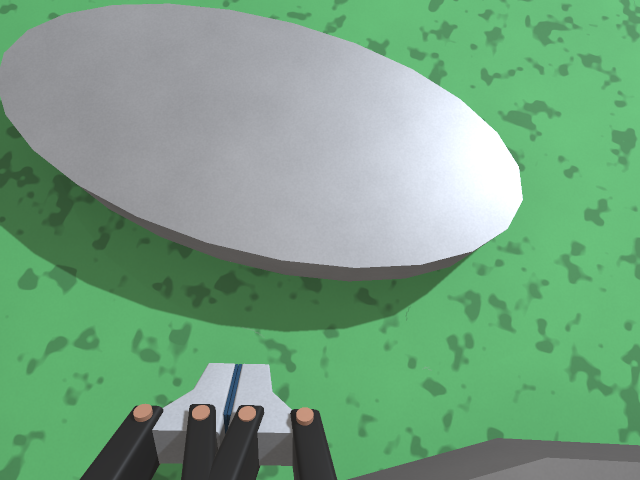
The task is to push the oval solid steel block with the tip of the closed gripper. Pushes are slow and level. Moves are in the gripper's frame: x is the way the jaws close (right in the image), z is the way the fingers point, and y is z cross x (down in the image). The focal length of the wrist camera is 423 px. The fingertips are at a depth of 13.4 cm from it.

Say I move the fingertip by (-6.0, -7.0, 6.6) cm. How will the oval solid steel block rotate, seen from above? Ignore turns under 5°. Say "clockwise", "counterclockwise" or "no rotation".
clockwise
